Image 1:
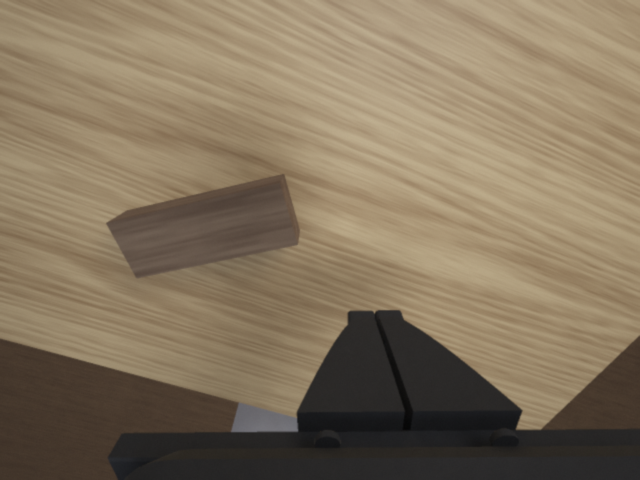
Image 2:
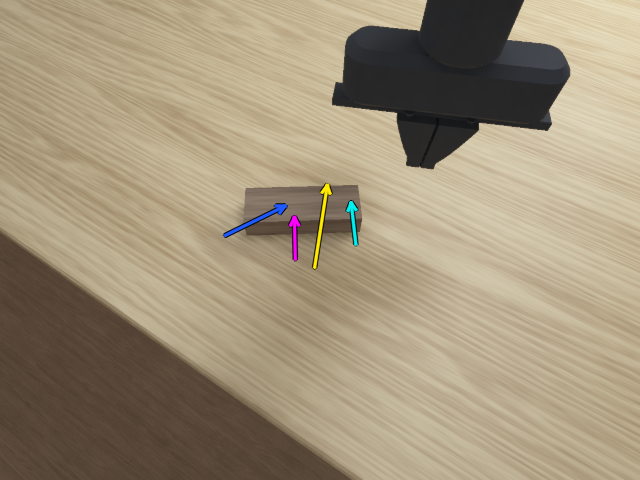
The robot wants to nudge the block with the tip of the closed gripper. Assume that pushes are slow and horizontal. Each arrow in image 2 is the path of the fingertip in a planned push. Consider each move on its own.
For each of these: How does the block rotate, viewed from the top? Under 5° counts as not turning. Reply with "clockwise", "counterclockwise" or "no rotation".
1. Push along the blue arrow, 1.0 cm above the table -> clockwise
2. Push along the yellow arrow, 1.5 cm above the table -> counterclockwise
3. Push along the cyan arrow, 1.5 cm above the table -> counterclockwise
